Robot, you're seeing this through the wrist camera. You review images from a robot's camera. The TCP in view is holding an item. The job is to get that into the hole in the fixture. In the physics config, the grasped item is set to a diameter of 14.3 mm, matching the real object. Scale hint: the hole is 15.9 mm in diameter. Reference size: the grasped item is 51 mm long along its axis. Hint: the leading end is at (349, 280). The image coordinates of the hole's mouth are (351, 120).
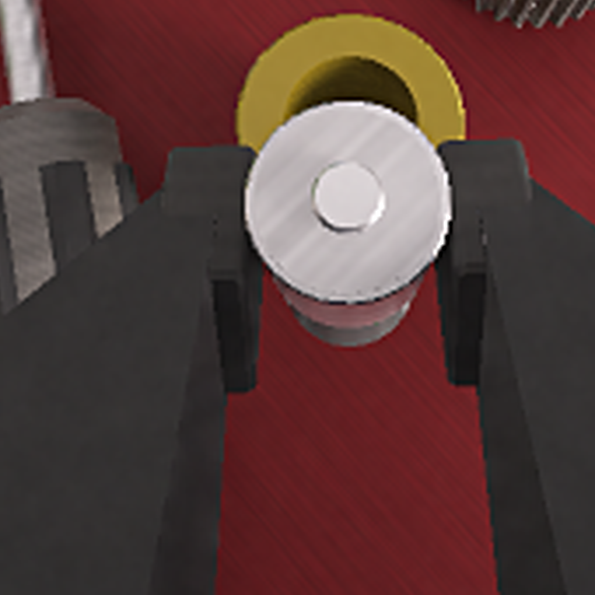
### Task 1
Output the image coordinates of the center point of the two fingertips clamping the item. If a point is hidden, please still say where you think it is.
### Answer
(347, 200)

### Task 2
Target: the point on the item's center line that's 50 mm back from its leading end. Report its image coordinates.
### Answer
(347, 199)

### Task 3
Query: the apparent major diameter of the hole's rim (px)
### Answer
135 px

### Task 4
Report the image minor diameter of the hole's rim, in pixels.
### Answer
129 px

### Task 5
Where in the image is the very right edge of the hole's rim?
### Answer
(418, 121)

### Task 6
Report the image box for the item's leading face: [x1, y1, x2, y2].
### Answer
[285, 217, 412, 345]

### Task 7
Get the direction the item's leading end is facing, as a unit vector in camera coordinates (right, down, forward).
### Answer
[-0.02, 0.29, 0.96]

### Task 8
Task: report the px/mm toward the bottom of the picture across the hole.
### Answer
8.3

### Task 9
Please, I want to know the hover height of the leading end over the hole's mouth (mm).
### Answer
1 mm

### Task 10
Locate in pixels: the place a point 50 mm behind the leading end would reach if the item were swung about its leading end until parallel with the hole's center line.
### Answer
(388, 191)

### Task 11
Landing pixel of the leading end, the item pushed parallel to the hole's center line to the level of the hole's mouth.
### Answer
(349, 281)

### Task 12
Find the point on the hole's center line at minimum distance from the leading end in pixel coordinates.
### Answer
(351, 119)

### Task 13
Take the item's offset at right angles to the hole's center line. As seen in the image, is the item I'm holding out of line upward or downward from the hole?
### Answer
downward

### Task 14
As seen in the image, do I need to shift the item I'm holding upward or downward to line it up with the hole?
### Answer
upward

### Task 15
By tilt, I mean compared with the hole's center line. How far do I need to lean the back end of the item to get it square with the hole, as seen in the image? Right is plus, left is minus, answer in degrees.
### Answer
3°

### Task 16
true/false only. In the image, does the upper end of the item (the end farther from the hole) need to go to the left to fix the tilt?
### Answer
false
